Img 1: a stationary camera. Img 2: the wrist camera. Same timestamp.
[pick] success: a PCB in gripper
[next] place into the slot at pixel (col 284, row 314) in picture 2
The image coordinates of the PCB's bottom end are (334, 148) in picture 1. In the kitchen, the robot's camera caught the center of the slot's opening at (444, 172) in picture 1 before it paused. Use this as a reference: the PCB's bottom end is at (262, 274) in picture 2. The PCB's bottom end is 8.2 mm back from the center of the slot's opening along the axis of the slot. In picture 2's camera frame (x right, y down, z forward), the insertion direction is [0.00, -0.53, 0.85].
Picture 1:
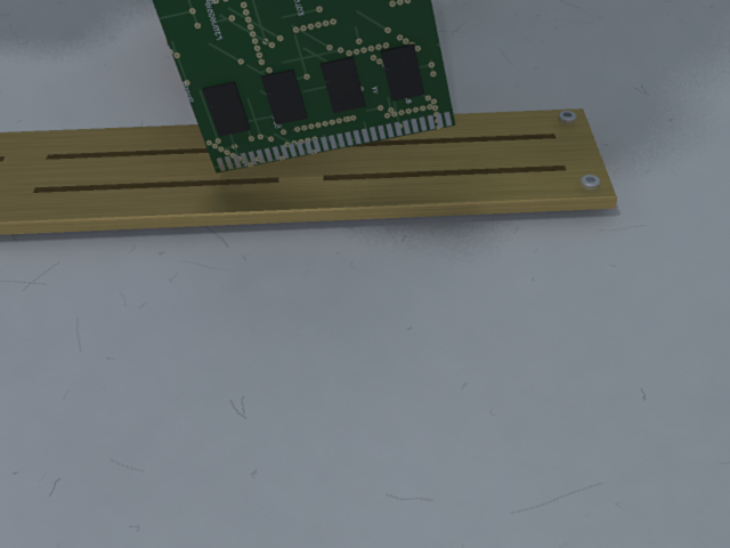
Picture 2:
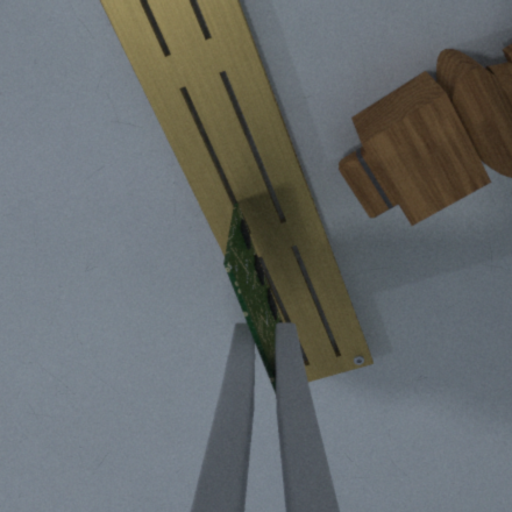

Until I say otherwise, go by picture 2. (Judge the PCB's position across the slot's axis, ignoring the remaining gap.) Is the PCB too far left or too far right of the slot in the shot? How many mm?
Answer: Left, 8.7 mm

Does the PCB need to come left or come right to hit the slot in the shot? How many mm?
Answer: Right, 8.7 mm

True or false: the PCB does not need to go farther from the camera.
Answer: False

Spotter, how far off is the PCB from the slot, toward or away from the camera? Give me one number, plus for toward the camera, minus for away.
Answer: +25.5 mm

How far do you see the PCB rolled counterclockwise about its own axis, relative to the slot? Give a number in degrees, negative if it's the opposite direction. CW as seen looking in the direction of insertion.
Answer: -2

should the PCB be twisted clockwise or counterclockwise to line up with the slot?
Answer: counterclockwise

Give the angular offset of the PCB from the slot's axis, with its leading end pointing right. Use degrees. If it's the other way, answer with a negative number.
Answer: -1

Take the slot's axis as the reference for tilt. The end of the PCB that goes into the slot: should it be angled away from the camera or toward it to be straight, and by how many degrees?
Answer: Toward the camera, 12°

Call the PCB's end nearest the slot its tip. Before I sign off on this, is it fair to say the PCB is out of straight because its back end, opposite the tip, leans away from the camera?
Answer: No

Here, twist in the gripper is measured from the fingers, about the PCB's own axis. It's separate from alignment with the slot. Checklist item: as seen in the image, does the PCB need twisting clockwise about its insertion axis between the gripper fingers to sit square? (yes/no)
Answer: Yes
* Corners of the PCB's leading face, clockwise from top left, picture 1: (220, 169), (451, 123), (451, 126), (219, 172)
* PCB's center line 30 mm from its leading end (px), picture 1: (301, 32)
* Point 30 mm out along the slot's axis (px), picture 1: (447, 63)
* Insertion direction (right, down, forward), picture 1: [0.02, 0.75, 0.66]
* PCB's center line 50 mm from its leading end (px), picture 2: (263, 330)
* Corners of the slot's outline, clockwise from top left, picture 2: (256, 258), (262, 256), (310, 364), (305, 365)
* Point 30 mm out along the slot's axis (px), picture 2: (287, 361)
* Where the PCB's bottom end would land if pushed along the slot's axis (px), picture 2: (262, 263)
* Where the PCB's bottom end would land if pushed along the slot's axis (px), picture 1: (335, 176)
